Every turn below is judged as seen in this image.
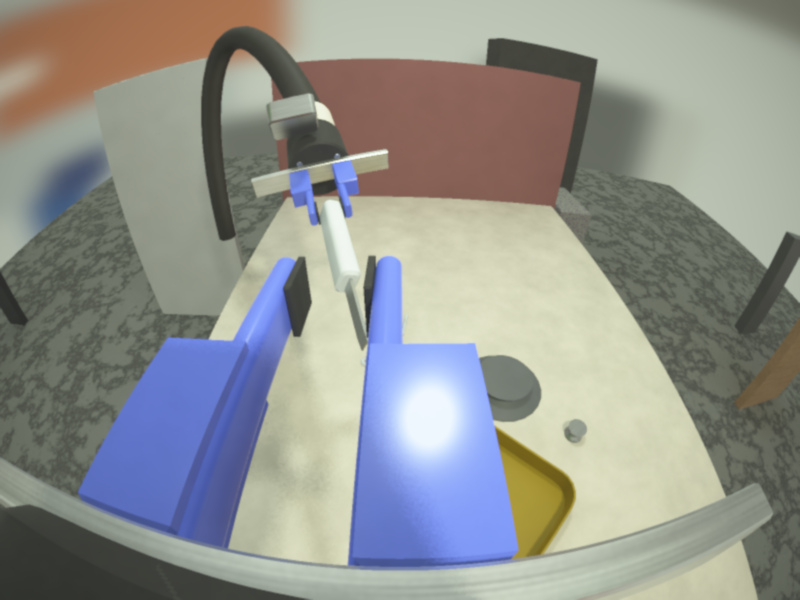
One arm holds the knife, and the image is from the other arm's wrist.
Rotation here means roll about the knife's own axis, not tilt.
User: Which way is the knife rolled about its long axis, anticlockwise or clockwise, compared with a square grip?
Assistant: clockwise
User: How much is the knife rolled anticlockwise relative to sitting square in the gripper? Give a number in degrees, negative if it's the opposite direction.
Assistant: -26
